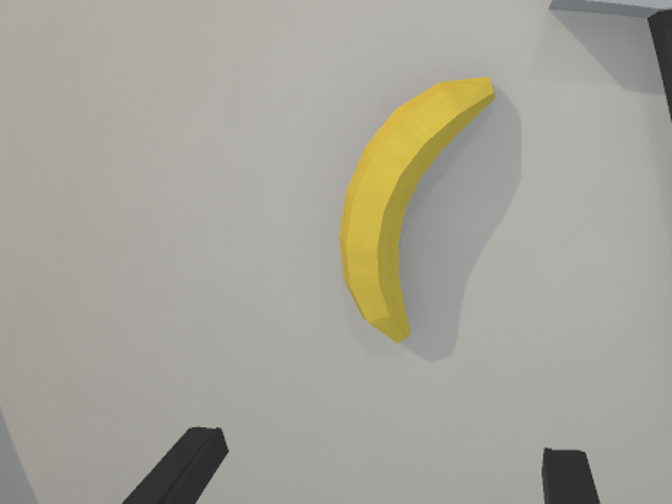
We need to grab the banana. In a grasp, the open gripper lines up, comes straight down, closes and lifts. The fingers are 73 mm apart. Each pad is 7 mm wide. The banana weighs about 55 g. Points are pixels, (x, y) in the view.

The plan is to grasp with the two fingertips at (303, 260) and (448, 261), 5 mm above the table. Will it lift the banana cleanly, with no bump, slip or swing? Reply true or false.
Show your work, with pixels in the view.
Way in: clear.
The fingers overlap it by 20 mm from their tips.
Width at the pads: 27 mm
Once gripped, the pads press on it head-on.
Weight: about 55 g
Center of mass: (390, 205), 30 mm horizontally from the middle of where it's gripped
The pads can hold that.
Answer: true
